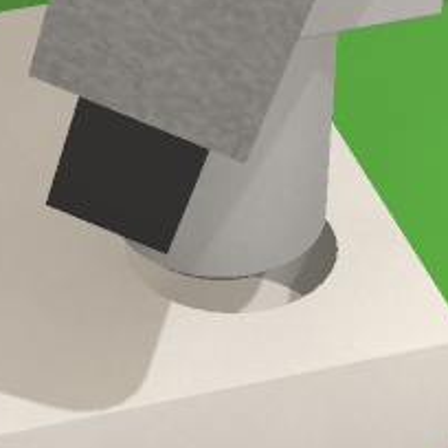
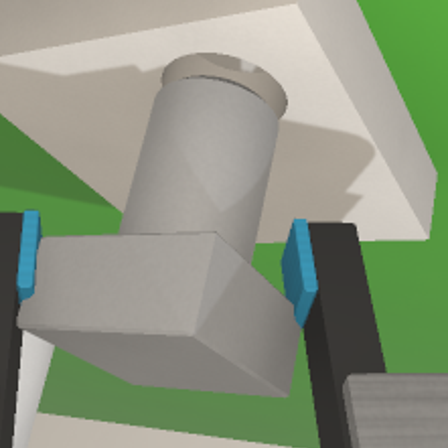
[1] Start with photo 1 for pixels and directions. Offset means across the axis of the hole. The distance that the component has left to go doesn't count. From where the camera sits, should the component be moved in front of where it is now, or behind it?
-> in front

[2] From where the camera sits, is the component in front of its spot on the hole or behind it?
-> behind

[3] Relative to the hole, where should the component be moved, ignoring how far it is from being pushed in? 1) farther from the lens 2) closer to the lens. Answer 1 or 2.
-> 2

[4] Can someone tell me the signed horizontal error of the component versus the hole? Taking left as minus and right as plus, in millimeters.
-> -1 mm

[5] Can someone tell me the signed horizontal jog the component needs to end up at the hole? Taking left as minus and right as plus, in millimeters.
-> +1 mm

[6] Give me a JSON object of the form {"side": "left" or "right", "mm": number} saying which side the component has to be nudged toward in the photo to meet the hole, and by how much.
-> {"side": "right", "mm": 1}
